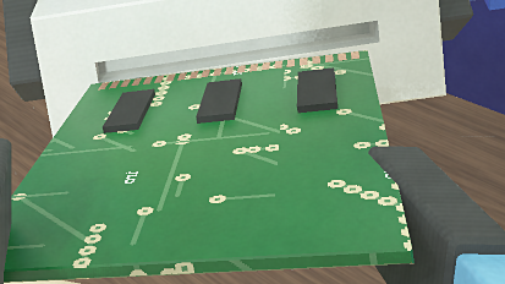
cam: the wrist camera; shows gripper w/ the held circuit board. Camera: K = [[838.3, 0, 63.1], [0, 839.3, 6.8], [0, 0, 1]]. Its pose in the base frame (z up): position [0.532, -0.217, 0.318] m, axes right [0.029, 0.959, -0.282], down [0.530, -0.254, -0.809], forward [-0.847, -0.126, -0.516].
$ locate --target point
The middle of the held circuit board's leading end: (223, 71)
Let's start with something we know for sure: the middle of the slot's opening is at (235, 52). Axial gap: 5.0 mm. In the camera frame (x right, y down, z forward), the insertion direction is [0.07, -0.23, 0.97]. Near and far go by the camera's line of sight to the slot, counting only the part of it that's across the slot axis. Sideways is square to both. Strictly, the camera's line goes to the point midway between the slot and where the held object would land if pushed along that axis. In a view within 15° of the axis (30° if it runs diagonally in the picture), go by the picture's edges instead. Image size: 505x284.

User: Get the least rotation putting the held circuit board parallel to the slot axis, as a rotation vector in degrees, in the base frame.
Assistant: [-4, 2, 11]
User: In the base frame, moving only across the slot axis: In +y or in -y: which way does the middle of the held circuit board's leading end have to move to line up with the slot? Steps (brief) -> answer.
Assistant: Move right ≈ 3.2 mm, along [-0.05, 0.99, 0.14]
Move away from the camera ≈ -0.8 mm, along [0.33, 0.15, -0.93]
y: 3.2 × 0.99 + -0.8 × 0.15 = 3.0 mm
So: +y
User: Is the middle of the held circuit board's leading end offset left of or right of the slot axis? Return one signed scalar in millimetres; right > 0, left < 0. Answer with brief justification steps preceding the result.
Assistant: Leading end at (223, 71), slot at (235, 52)
Gap along the axis ≈ 5.0 mm
Pushed straight in, it lands at (219, 63)
Its miss has a component of 18.4 px left
Scale that way ≈ 5.78 px/mm
Offset = 18.4 / 5.78 = 3.2 mm
So: -3.2
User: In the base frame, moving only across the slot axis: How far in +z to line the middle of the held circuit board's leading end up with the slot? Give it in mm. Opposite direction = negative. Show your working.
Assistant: Move right ≈ 3.2 mm, along [-0.05, 0.99, 0.14]
Move away from the camera ≈ -0.8 mm, along [0.33, 0.15, -0.93]
z: 3.2 × 0.14 + -0.8 × -0.93 = 1.2 mm
So: +1.2
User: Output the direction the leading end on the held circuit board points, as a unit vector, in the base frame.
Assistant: [-0.91, 0.21, -0.35]
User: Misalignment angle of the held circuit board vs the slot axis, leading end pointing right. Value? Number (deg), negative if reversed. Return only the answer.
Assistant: +11
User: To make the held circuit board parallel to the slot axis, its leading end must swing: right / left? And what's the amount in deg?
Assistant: Left, 11°
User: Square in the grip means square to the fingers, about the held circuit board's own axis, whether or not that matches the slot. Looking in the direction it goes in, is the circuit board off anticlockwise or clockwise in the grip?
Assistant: anticlockwise
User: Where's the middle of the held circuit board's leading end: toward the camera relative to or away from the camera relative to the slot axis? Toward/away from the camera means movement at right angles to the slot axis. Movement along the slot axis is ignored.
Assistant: Away
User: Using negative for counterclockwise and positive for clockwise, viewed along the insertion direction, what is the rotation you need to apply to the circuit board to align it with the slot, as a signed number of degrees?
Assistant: +3°
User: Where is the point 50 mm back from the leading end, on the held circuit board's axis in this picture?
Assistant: (182, 212)
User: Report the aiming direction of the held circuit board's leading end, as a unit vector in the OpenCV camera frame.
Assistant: [0.27, -0.25, 0.93]
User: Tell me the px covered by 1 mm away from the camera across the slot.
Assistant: 5.5
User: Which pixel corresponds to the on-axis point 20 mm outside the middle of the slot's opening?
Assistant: (252, 89)
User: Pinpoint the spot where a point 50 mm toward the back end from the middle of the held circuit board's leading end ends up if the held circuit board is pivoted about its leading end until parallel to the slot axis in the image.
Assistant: (276, 208)
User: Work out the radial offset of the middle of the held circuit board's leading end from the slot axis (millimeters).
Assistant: 3.3 mm
